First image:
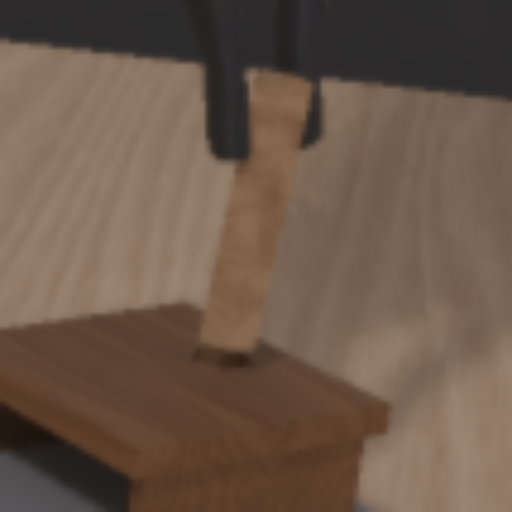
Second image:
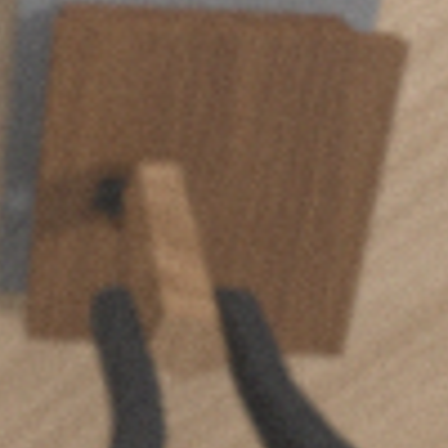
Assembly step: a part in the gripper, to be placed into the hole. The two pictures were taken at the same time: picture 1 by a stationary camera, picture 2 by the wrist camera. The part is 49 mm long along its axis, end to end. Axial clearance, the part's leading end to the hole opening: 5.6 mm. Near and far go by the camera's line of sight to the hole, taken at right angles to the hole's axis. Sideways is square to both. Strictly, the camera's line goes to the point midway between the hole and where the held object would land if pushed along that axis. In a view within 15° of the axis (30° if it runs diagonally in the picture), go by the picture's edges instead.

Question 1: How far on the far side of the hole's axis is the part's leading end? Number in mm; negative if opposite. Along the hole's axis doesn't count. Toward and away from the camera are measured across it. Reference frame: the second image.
-3.1
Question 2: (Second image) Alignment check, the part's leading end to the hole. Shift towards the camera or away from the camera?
Away
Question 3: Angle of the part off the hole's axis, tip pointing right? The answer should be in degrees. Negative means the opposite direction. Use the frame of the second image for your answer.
6
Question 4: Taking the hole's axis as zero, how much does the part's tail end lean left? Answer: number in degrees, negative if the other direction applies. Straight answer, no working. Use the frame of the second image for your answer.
6
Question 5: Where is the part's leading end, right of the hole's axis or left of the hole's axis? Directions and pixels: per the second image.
Right
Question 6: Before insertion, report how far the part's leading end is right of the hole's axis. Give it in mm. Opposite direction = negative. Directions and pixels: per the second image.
6.7
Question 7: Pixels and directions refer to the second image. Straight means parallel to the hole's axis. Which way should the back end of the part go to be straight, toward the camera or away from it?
Away from the camera, by 3°.
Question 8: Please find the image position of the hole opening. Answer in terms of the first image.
(221, 357)
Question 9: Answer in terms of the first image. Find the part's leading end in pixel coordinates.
(226, 342)
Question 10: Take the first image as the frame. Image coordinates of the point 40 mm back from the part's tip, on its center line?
(272, 129)
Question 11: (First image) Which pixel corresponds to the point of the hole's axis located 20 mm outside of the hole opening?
(234, 255)
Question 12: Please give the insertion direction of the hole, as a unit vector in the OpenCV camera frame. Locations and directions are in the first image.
[-0.07, 0.91, 0.41]
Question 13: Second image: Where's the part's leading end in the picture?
(156, 187)
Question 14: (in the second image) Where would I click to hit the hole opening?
(120, 202)
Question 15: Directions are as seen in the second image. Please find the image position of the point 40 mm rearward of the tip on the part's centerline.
(180, 310)
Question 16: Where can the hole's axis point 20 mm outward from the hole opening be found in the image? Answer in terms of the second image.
(141, 257)
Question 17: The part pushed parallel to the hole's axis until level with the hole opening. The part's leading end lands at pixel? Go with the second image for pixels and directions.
(149, 174)
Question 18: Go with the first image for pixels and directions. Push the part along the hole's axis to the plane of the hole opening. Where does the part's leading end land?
(222, 370)
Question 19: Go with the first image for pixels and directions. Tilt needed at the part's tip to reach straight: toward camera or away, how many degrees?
Away, 4°
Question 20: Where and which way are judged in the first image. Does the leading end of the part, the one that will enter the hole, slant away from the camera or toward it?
toward
